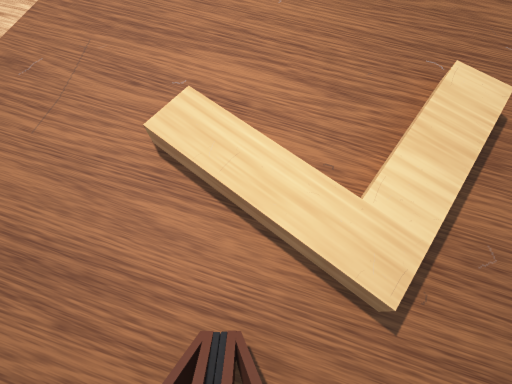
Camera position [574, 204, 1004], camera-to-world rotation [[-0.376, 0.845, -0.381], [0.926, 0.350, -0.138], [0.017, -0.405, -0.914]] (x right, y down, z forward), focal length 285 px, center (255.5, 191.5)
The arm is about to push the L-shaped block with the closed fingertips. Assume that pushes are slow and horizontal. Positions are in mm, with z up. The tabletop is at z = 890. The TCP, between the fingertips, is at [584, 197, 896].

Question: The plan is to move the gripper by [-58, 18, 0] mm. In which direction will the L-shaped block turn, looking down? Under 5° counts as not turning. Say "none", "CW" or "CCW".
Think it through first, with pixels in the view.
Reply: The push goes from [220, 339] to [320, 208].
In the view, it goes mostly up.
The center of mass is at [348, 168].
The push's line passes through the center of mass.
Pushing up, through the center of mass, slides it with almost no turn.
Answer: none

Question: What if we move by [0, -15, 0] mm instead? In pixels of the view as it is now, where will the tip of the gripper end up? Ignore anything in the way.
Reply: [181, 320]

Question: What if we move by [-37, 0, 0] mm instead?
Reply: [261, 239]
